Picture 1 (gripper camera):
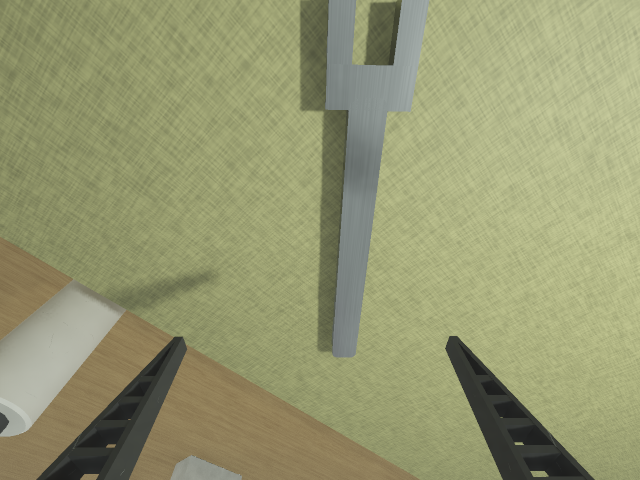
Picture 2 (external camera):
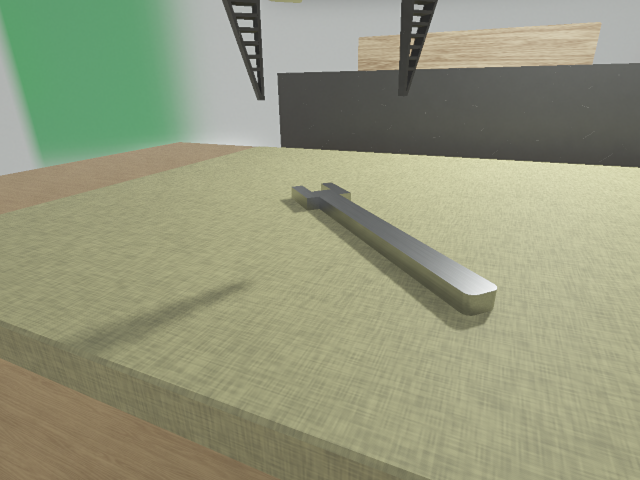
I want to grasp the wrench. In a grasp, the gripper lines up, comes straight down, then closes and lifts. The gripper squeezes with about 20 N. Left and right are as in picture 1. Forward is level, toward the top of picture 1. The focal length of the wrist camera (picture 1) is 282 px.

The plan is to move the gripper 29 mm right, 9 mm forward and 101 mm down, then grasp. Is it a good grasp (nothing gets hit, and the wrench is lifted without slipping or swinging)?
Yes.

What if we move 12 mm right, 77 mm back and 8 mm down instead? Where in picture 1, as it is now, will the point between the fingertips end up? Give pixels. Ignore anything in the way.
(338, 421)
